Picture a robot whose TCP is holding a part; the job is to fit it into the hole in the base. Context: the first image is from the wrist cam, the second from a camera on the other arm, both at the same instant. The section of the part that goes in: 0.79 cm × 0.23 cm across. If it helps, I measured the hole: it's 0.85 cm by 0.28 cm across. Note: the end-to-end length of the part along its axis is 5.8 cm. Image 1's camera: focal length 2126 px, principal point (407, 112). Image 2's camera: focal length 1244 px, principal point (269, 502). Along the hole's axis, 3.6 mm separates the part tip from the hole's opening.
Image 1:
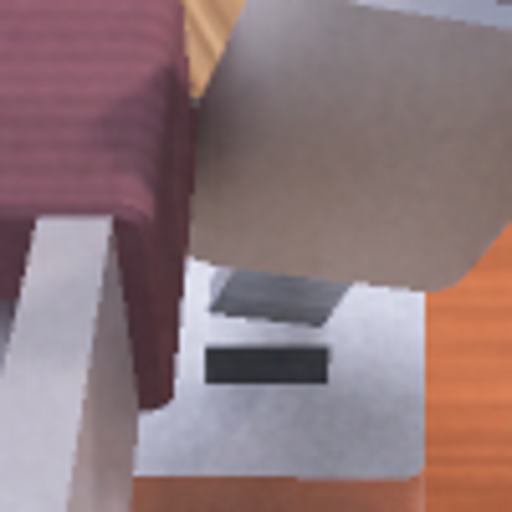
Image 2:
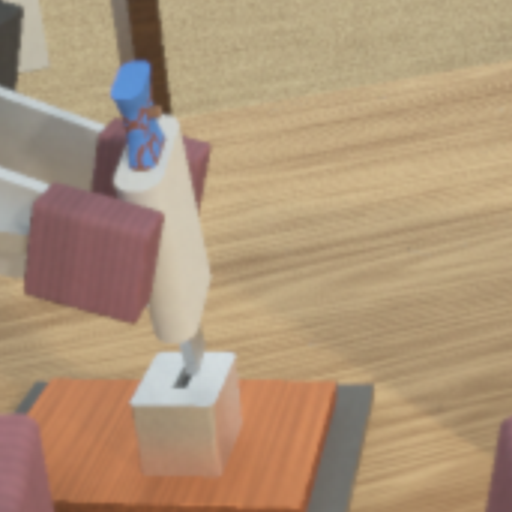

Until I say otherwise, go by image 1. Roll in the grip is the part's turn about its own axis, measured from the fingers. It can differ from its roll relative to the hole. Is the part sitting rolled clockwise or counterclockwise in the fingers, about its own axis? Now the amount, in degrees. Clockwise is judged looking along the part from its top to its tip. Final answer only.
0°
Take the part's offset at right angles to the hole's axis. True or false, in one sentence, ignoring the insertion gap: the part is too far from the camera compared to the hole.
True, it is too far from the camera.
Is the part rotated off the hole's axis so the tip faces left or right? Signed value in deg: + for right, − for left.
-17
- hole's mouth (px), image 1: (266, 365)
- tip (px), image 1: (265, 306)
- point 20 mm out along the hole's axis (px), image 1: (247, 241)
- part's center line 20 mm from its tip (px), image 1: (347, 179)
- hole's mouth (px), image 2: (184, 378)
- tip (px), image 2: (196, 360)
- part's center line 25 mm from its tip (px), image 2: (171, 254)
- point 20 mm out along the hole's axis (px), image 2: (171, 278)
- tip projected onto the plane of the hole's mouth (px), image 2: (198, 378)
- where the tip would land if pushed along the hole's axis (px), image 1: (268, 326)
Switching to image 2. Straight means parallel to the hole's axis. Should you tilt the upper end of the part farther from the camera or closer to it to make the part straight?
farther
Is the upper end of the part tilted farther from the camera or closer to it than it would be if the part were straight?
closer
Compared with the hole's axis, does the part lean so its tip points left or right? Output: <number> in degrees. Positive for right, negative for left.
5
